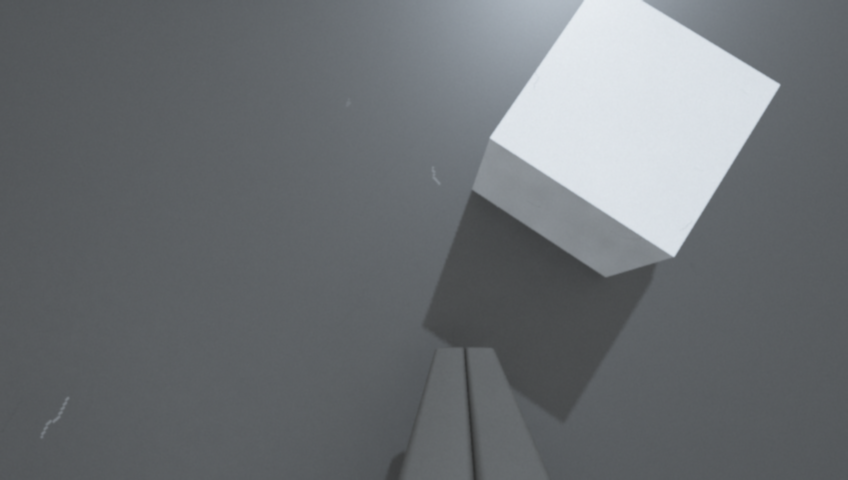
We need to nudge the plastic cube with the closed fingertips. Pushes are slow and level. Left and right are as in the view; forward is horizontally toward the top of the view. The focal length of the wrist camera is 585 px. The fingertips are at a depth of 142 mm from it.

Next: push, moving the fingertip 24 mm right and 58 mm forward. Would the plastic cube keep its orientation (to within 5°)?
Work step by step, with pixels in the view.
The push goes from (463, 361) to (552, 131).
In the view, it goes mostly up.
The center of mass is at (603, 144). Projected to the push's height, it's at (611, 136).
The push's line passes left of the center of mass.
Pushing up, left of the center of mass, turns it clockwise.
Answer: No

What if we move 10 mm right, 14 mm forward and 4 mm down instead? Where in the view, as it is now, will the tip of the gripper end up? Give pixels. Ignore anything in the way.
(499, 302)
